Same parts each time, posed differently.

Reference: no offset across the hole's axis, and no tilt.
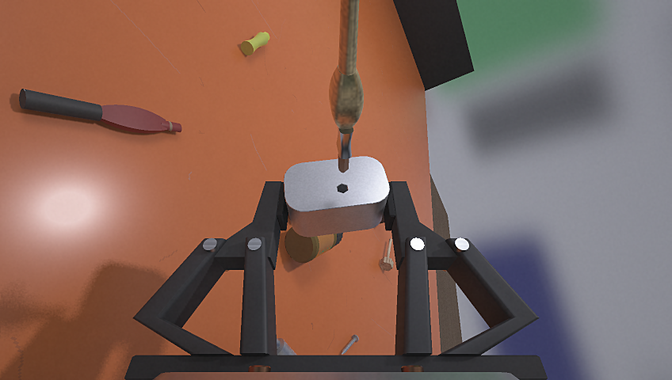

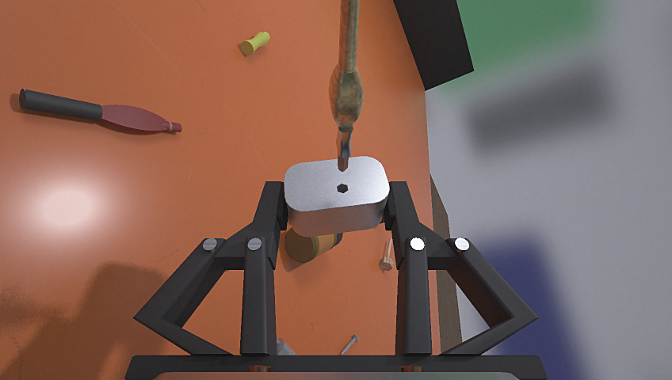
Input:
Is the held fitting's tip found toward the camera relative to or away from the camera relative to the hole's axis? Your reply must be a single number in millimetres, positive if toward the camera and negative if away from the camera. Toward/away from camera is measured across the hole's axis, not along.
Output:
0.0

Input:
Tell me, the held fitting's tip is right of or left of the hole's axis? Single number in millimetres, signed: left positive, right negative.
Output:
0.2

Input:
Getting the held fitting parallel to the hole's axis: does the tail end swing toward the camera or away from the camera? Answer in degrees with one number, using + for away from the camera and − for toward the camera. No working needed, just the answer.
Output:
0

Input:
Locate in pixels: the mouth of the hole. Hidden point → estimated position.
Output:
(342, 188)

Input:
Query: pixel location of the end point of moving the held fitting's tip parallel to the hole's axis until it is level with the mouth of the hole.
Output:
(341, 188)

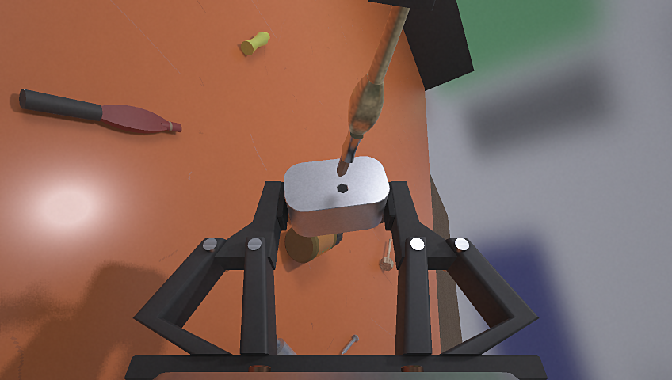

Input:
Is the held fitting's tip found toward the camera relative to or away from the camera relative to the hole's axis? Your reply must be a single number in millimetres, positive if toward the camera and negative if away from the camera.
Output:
-0.8

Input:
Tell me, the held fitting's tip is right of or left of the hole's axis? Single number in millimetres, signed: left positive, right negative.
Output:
1.1

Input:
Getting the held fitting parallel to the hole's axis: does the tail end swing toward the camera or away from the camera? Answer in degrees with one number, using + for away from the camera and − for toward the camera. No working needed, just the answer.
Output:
-3

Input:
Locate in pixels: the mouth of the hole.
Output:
(342, 188)

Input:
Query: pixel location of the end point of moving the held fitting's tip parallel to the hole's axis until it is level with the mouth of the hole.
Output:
(339, 186)

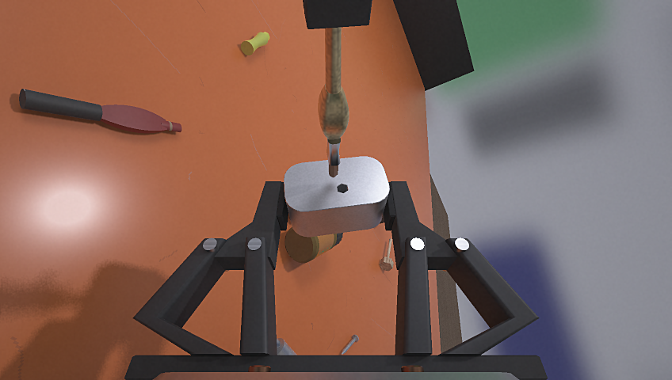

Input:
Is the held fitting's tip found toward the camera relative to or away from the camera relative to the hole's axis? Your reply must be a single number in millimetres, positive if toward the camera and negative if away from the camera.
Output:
-3.6

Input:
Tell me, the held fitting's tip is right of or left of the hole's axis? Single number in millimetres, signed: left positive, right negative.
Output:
3.5

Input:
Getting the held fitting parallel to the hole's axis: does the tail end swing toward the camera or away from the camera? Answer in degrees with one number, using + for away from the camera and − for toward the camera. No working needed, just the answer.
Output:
1

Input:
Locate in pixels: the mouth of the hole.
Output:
(342, 188)

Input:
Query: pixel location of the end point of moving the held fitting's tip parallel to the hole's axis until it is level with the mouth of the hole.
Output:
(333, 180)
